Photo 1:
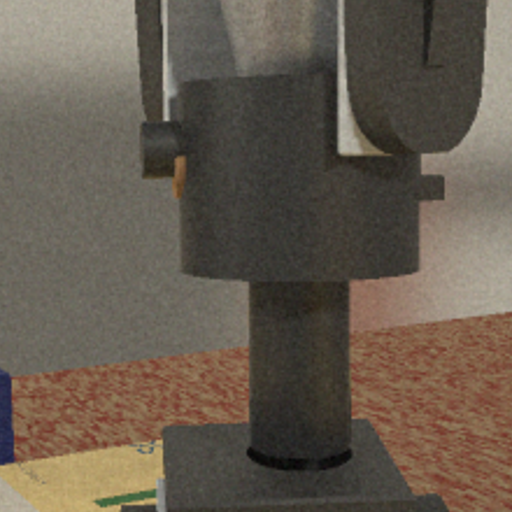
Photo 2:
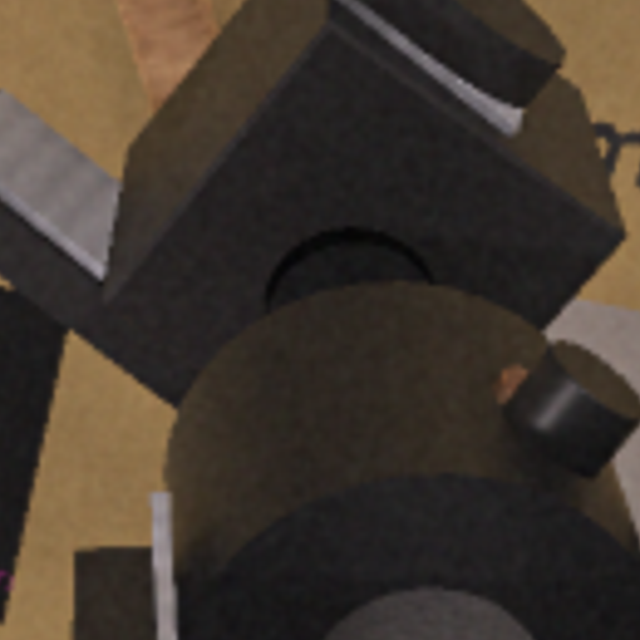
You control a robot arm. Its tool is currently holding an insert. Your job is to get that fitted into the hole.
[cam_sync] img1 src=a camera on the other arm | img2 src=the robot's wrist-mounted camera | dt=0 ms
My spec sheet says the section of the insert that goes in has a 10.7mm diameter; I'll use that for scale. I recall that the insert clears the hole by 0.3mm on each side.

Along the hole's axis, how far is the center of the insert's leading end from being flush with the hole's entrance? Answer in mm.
0.6 mm

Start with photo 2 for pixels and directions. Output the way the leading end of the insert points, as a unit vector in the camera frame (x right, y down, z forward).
[-0.02, -0.39, 0.92]

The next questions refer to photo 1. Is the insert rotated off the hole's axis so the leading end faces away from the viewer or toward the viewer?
toward

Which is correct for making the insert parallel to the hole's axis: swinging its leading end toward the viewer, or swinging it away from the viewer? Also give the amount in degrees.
6° away

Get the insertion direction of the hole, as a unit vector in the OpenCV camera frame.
[0.03, 0.98, 0.21]

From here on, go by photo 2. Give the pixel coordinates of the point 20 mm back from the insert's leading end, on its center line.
(385, 486)

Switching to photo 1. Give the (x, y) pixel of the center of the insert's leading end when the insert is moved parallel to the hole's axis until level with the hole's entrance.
(300, 452)

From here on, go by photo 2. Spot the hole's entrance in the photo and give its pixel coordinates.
(351, 309)

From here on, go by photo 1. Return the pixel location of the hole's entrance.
(299, 452)

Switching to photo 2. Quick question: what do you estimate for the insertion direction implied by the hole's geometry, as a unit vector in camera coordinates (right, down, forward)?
[0.06, -0.32, 0.95]

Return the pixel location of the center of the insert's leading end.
(351, 314)

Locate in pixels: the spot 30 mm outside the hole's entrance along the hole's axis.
(363, 546)

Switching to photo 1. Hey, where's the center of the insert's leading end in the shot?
(300, 446)

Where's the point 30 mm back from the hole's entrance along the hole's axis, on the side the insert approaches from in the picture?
(297, 171)

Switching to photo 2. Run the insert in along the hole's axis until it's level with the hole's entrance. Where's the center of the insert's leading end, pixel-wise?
(351, 310)

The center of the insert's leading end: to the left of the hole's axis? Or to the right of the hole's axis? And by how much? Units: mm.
0.0 mm
